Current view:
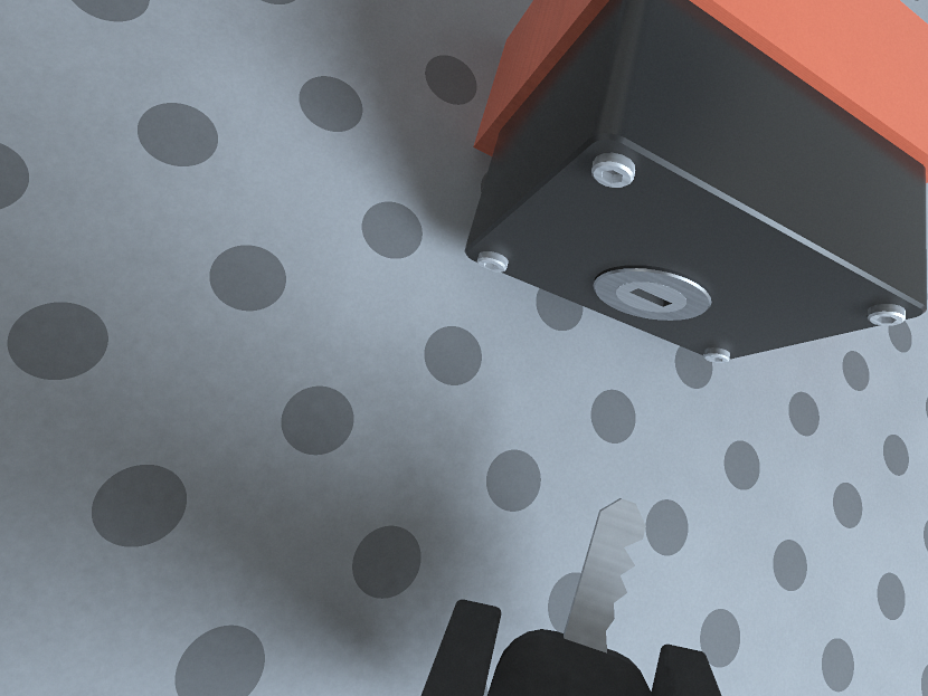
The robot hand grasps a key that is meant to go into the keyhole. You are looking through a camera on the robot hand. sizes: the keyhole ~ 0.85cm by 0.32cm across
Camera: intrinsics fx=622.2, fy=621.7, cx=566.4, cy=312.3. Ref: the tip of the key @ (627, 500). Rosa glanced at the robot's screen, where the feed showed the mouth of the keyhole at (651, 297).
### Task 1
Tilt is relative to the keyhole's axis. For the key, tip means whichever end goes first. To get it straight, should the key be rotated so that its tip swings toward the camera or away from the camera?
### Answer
Away from the camera
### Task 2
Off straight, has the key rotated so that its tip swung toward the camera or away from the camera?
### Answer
Toward the camera
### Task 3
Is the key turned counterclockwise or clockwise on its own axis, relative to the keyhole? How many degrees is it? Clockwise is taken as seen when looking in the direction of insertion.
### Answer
25° counterclockwise
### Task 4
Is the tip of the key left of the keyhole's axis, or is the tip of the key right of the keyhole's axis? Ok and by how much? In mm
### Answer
1.8 mm right
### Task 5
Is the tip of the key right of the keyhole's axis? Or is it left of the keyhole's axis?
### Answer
Right
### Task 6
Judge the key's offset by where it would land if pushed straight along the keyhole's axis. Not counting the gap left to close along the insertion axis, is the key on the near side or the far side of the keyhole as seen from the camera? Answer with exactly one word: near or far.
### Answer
near
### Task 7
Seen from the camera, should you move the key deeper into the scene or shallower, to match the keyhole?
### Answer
Deeper
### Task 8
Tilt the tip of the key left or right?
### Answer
Left
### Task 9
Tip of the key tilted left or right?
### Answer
Right
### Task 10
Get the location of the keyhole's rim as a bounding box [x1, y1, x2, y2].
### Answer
[629, 288, 672, 306]
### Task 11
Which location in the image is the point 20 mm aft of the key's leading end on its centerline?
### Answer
(593, 622)
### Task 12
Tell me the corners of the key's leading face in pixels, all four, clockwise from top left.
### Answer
(619, 498), (622, 498), (635, 503), (633, 502)
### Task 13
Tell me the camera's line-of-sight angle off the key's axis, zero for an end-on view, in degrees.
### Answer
90
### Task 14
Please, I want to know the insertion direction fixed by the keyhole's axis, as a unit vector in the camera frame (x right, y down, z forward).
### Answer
[0.20, -0.91, 0.36]
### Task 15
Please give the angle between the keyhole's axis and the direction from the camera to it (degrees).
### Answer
66
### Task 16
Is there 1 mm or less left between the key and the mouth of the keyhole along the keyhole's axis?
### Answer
No
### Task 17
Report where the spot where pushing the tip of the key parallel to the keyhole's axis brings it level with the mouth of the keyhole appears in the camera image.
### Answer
(661, 293)
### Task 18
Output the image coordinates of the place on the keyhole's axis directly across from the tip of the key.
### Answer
(617, 500)
